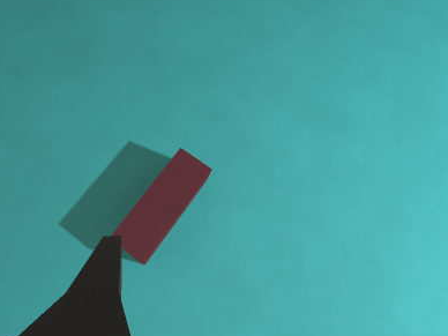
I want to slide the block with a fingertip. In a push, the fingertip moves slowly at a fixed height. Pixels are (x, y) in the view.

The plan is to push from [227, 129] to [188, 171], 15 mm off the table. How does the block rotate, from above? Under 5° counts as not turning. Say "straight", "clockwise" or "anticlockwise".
straight
